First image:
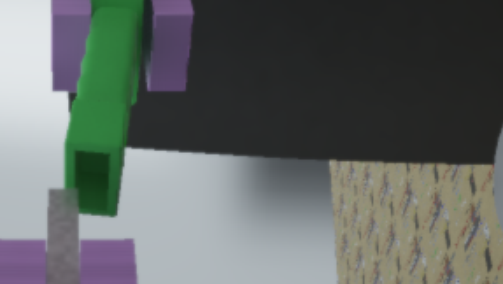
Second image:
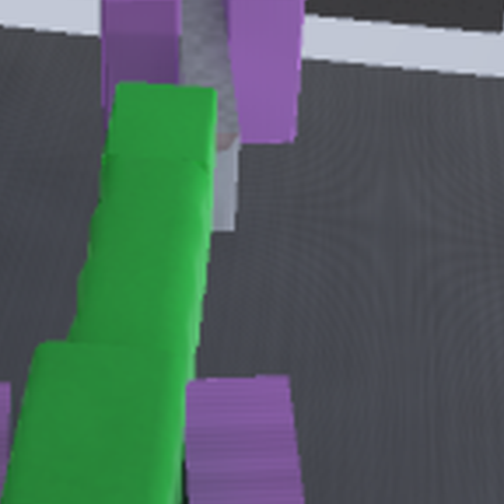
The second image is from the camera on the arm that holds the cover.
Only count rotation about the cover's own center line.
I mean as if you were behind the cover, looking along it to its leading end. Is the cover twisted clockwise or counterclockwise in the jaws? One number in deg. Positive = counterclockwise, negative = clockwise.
0
